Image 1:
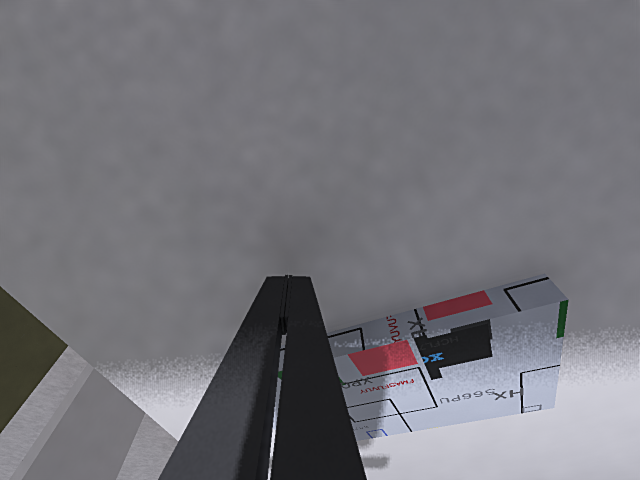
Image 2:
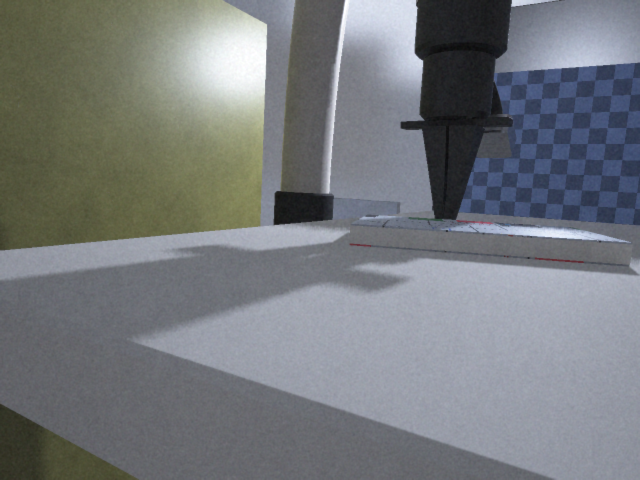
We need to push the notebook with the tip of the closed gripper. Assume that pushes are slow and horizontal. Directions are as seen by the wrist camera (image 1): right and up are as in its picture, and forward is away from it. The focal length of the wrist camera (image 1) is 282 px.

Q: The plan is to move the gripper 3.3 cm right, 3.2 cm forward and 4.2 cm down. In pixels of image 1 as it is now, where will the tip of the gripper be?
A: [370, 364]

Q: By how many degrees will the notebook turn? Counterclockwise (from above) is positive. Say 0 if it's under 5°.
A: 0

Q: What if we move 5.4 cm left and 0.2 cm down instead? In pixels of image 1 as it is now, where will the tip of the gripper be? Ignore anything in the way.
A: [129, 288]
